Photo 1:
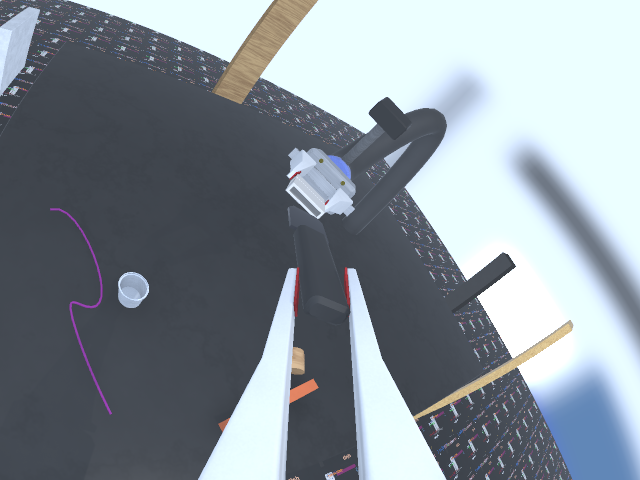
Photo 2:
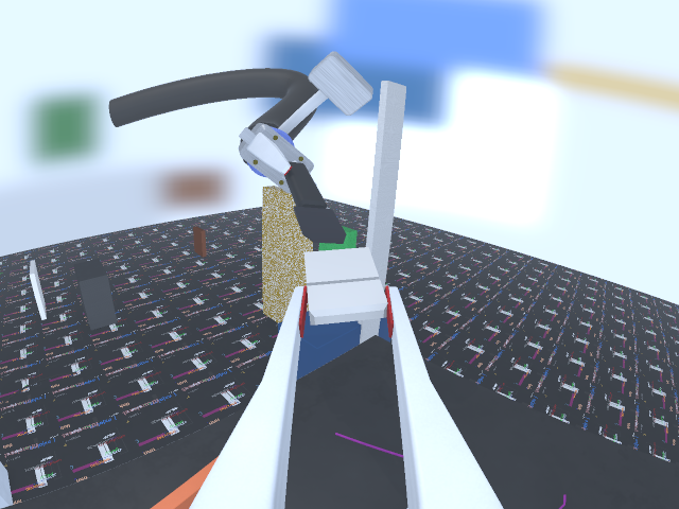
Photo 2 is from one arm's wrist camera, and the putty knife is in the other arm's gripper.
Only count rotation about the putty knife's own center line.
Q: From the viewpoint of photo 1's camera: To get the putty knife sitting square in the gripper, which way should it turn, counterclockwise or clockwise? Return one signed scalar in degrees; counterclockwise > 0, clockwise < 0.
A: 31
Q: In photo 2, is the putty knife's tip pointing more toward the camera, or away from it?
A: toward
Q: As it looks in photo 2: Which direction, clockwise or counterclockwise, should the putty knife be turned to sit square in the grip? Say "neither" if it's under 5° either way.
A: clockwise
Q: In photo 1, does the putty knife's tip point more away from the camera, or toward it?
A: away
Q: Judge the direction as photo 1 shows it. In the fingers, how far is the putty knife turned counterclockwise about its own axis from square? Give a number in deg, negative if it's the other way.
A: -31
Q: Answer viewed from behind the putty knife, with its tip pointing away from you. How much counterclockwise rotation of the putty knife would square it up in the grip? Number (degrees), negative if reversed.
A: 31
